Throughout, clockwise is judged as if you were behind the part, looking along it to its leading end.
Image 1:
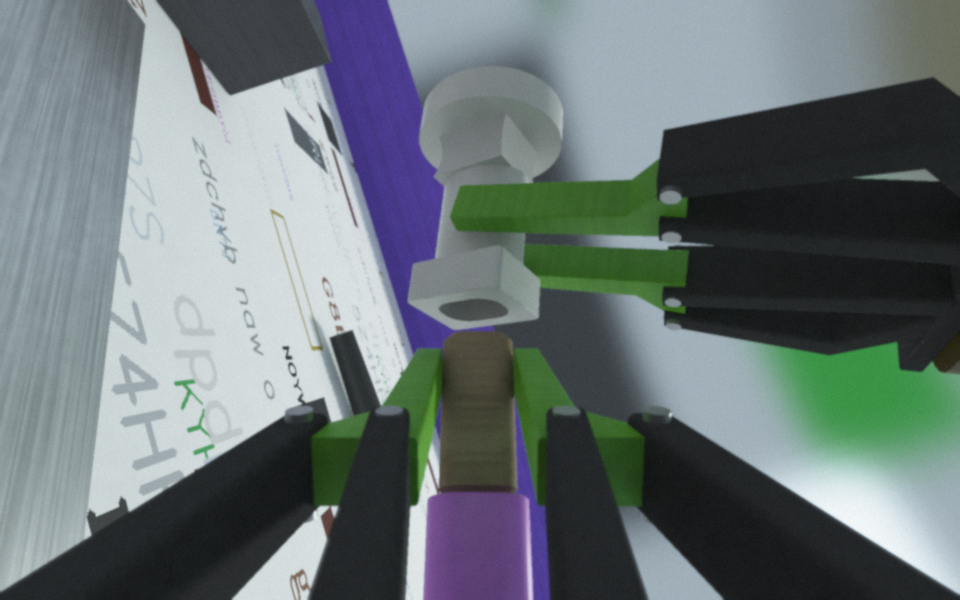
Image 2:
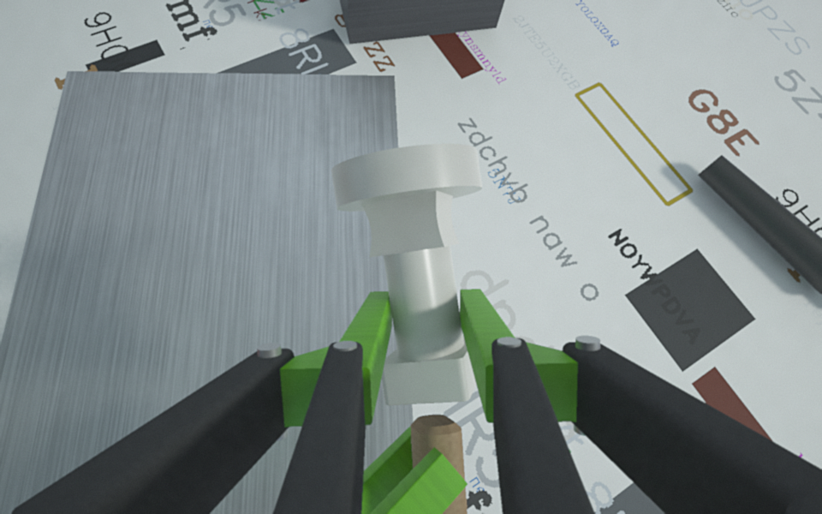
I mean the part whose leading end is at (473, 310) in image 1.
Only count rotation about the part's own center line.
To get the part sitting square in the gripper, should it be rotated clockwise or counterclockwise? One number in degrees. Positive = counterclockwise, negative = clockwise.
14
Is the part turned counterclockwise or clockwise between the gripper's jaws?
Clockwise
